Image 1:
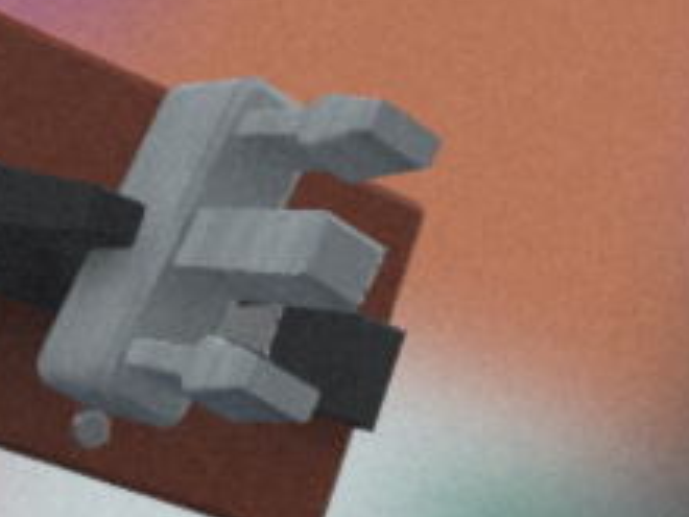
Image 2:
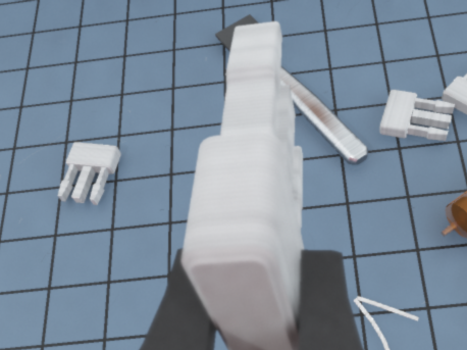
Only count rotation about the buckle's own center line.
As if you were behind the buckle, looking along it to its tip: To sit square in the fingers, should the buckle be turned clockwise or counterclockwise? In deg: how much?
clockwise, 9°
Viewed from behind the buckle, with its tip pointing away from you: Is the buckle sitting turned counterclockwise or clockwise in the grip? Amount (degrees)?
counterclockwise, 9°
